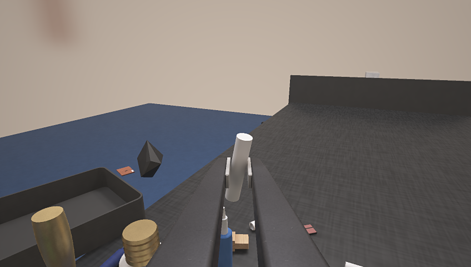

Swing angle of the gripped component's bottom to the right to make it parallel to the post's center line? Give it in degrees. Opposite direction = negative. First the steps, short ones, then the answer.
Bottom at [232, 197]
50 mm back along its center line: [244, 137]
If it were straight, that would be at [231, 132]
The difference has a component of 12.2 px to the right
At about 1.51 px/mm, that's 12.2 / 1.51 = 8.1 mm
Its top leans asin(8.1 / 50) = 9° that way, so its bottom points to the left
So: 9

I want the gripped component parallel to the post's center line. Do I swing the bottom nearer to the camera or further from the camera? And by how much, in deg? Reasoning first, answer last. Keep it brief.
If it were straight, the gripped component would be seen about 57° from end-on
It's seen about 50° from end-on
Its top leans 57 - 50 = 7° nearer to the camera, so its bottom points further from the camera
So: Nearer, 7 deg
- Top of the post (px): [223, 207]
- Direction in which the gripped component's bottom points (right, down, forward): [-0.17, 0.88, 0.44]
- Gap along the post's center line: 8.9 mm
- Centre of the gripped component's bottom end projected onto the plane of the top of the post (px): [232, 207]
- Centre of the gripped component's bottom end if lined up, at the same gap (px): [223, 197]
